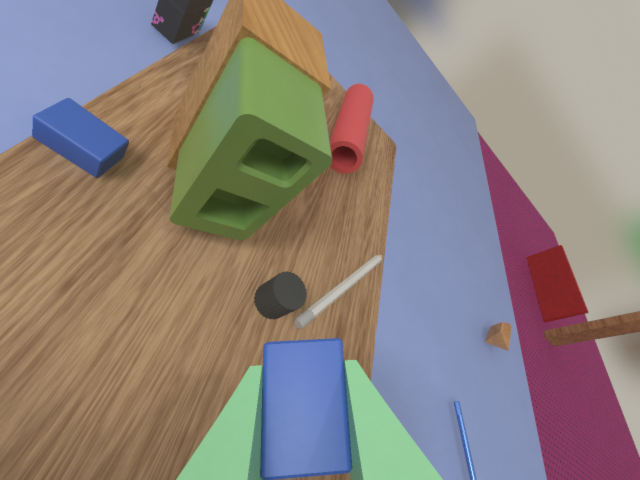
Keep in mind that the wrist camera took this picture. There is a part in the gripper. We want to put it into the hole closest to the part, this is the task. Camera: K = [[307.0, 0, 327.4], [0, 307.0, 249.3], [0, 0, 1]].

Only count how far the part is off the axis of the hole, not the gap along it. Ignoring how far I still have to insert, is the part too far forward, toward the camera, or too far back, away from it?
It's too far forward.
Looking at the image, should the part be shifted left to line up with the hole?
Yes
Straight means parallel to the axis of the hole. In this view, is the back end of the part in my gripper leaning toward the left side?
Yes
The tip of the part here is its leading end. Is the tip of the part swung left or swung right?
It's swung right.
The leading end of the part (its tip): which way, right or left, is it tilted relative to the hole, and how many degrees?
Right, 2.5°
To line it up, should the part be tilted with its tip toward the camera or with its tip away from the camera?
Tilt it 2.2° with its tip away from the camera.
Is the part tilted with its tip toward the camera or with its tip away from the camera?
It's tilted 2.2° with its tip toward the camera.
